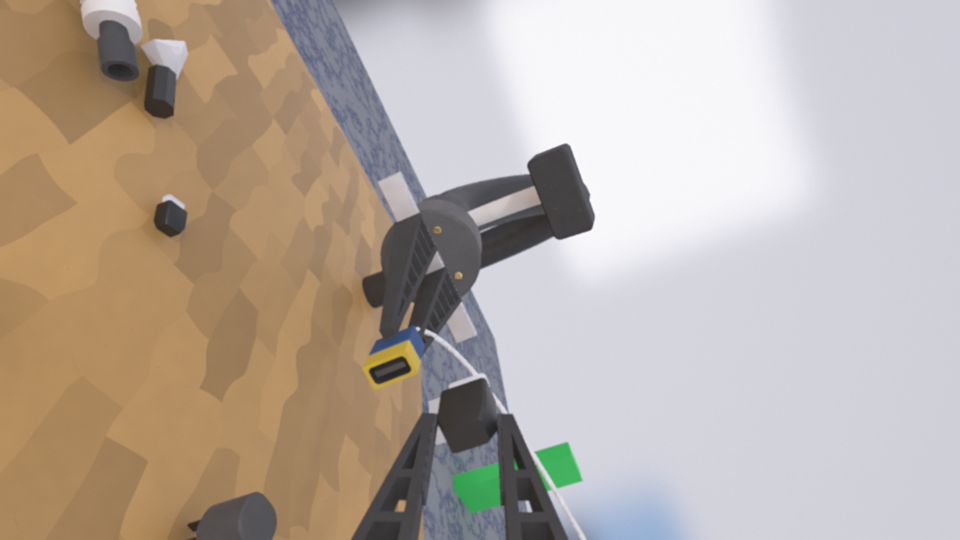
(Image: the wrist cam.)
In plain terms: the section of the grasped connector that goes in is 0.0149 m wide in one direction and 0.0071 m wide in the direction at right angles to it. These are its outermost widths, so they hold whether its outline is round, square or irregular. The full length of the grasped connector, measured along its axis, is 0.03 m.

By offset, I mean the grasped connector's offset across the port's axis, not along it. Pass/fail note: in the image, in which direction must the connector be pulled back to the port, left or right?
Left
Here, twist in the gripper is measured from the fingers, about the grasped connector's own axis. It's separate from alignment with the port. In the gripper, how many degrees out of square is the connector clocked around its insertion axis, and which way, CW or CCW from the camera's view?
21° CCW
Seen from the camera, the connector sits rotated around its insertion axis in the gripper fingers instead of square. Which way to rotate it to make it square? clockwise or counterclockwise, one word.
clockwise
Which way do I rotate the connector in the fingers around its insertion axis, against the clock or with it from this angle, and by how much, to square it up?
With the clock, 21°
